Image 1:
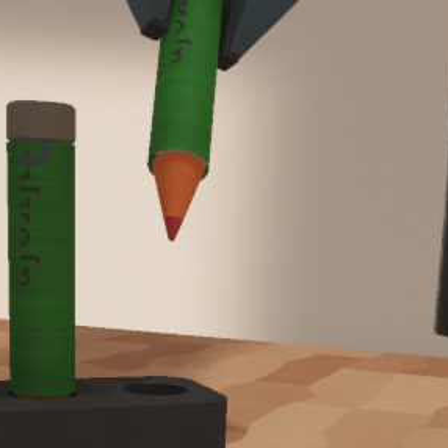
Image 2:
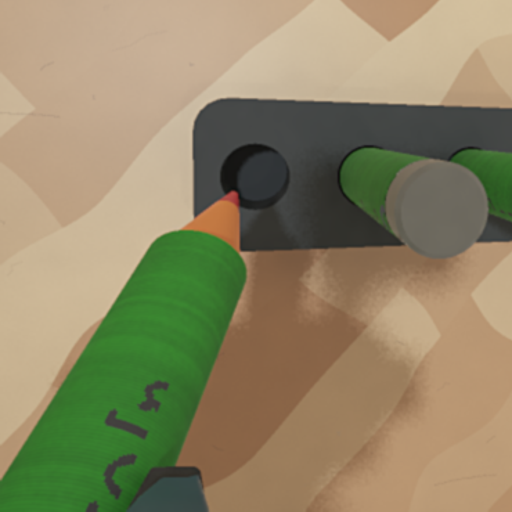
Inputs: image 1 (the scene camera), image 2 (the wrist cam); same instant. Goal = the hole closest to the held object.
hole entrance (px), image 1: (155, 389)
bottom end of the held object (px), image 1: (171, 239)
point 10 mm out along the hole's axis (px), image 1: (155, 356)
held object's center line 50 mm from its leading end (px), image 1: (184, 94)
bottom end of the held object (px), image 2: (233, 194)
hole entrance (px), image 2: (255, 176)
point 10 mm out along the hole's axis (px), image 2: (255, 179)
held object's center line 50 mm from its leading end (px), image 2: (138, 384)
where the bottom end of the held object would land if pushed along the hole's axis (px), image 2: (241, 178)
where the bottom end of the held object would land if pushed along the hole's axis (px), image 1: (167, 388)
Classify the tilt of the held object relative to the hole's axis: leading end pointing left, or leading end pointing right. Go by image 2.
right
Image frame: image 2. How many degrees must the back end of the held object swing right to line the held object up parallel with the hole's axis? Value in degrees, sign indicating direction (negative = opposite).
14
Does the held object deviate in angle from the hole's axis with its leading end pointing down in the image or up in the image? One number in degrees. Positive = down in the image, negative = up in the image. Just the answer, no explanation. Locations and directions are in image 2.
-28
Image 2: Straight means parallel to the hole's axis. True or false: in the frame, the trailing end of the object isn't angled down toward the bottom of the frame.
False
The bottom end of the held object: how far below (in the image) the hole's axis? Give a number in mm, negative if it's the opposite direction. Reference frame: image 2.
0.3
